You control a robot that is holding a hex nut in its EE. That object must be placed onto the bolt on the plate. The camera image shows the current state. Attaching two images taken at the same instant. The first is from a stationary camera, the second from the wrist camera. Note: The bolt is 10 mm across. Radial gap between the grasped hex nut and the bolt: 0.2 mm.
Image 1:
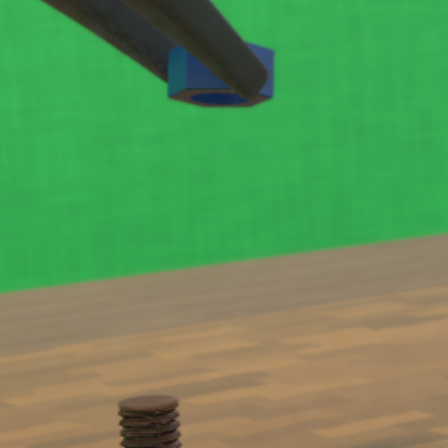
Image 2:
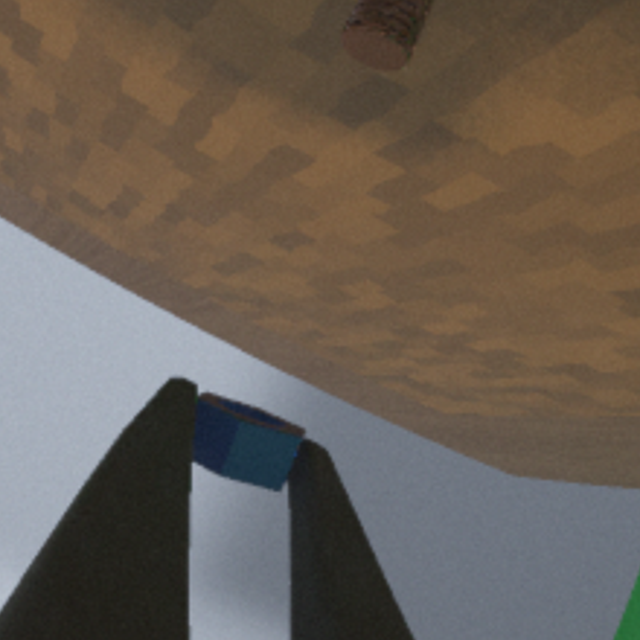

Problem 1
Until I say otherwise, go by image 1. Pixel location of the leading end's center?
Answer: x=220, y=98
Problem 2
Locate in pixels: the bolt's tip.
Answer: x=147, y=400
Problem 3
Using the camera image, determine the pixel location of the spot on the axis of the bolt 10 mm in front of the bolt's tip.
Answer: x=143, y=337
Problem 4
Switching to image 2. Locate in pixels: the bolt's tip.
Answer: x=373, y=51
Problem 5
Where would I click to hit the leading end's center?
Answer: x=251, y=413
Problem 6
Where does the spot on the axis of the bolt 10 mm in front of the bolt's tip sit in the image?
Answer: x=345, y=114
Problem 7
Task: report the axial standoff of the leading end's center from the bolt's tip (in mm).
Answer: 46.3 mm
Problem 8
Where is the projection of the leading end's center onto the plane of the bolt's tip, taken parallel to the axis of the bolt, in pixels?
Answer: x=375, y=141
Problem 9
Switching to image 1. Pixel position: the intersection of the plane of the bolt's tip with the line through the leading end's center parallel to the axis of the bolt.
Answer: x=239, y=368
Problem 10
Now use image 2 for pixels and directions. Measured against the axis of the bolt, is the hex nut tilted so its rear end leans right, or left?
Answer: Right
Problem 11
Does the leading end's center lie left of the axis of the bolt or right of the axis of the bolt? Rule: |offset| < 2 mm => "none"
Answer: Right
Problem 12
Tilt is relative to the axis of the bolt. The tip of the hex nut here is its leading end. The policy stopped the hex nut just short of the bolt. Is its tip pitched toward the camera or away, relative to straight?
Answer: Its tip is pitched toward the camera.
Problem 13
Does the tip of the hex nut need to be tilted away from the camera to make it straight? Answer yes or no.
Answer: yes
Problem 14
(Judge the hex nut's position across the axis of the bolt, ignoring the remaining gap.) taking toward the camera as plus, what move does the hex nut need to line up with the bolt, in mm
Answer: +26.8 mm
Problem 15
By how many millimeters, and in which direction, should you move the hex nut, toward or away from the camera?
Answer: 26.8 mm toward the camera
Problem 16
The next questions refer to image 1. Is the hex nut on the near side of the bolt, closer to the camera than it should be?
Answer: No
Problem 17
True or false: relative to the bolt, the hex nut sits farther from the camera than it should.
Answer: True
